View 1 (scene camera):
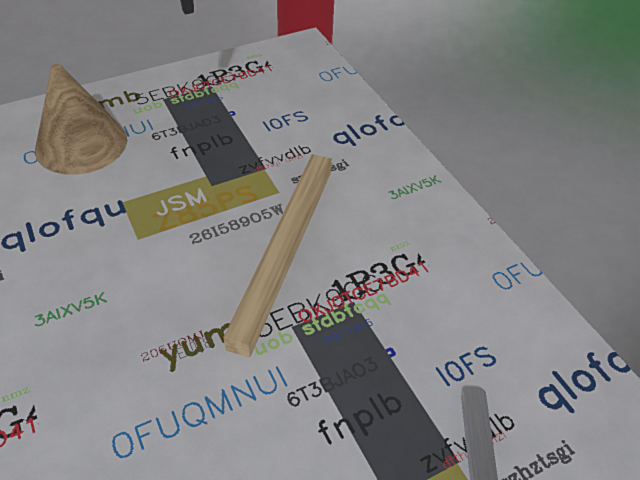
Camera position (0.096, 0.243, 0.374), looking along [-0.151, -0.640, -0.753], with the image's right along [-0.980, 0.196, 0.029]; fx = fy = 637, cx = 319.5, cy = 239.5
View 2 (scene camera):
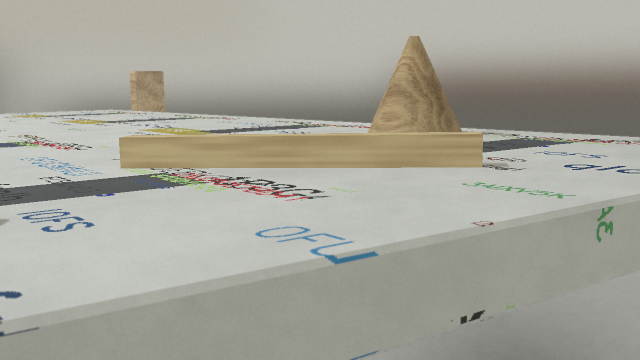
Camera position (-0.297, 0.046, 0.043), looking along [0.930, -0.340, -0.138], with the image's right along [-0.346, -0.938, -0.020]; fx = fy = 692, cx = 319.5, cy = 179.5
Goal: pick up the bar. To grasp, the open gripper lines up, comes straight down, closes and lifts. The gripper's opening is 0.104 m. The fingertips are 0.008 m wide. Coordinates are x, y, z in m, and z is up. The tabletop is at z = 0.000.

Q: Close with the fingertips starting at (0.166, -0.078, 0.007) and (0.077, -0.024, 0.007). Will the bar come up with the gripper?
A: No
